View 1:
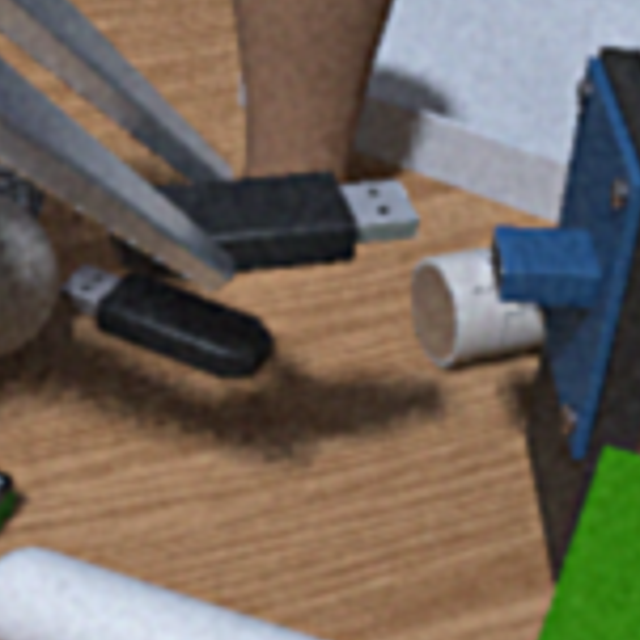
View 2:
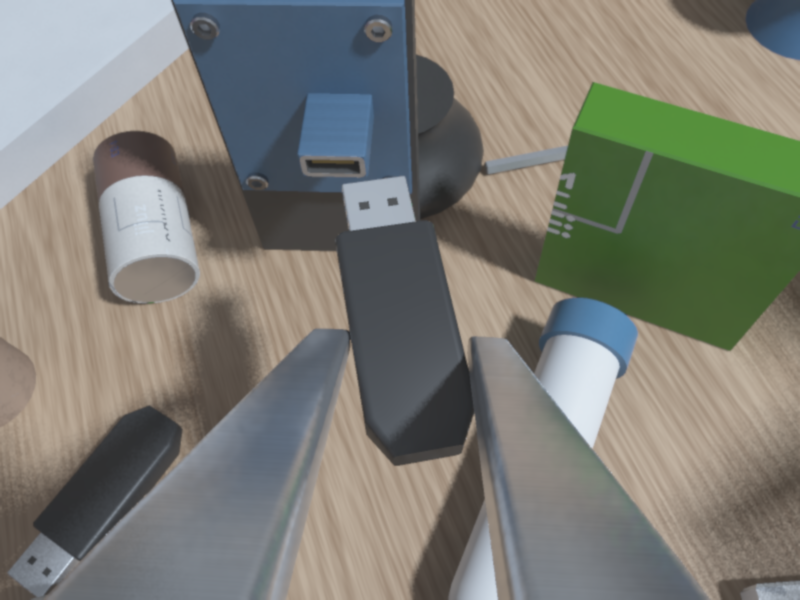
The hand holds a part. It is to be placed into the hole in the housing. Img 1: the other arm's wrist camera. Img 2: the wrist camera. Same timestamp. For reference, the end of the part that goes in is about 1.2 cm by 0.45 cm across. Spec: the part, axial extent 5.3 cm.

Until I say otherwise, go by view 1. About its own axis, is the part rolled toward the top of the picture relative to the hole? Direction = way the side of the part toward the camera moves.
No
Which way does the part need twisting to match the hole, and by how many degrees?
Counterclockwise, 3°
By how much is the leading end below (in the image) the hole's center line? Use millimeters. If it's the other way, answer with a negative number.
-9.2
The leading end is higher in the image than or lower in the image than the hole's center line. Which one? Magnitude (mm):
9.2 mm higher
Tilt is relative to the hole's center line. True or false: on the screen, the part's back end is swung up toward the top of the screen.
False
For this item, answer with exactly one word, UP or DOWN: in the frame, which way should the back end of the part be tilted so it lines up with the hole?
UP
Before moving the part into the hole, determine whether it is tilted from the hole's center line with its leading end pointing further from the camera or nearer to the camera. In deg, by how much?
11° further
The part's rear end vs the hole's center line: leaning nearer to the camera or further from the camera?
Nearer
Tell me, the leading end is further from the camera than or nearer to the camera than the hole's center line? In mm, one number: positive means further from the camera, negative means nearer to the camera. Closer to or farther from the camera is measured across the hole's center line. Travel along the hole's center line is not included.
-20.7
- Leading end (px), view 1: (407, 209)
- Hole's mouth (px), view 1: (496, 263)
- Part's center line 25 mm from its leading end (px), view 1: (272, 222)
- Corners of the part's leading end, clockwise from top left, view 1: (399, 179), (420, 218), (416, 239), (396, 200)
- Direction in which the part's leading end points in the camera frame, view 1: [0.99, -0.09, 0.12]
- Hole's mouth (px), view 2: (333, 166)
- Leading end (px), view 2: (373, 186)
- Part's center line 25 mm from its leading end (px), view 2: (396, 300)
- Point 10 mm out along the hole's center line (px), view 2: (328, 201)
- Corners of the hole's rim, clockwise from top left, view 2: (304, 159), (359, 160), (360, 173), (307, 172)
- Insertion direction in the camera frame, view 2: [0.05, -0.87, 0.49]
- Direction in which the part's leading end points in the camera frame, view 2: [-0.18, -0.86, 0.47]
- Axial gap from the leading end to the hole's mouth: 20.4 mm
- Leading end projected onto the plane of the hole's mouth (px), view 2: (381, 107)
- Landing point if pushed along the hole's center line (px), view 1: (520, 215)
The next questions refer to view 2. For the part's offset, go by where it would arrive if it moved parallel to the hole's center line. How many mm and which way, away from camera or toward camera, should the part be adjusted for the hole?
20.9 mm away from the camera.
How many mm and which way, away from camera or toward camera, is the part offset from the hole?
20.9 mm toward the camera.
